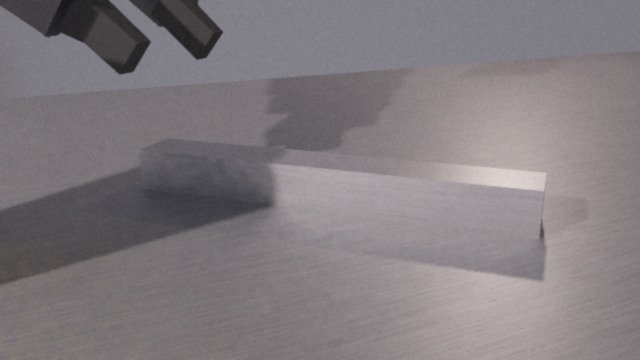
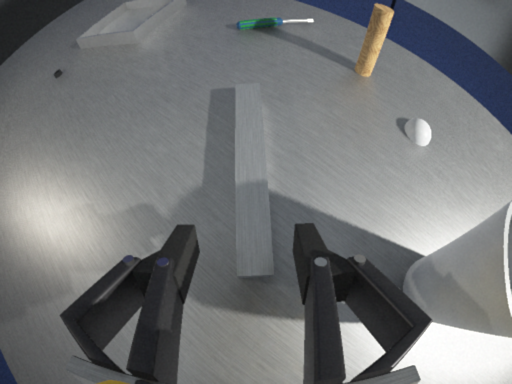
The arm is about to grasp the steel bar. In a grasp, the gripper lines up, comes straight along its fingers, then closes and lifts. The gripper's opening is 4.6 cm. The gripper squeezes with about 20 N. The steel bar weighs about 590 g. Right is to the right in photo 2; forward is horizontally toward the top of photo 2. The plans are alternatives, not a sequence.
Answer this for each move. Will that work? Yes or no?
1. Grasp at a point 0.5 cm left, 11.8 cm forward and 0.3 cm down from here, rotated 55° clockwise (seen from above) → No
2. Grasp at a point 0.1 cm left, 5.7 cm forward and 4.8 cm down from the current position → Yes
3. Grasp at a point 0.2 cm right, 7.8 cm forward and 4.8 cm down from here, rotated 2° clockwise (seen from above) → Yes
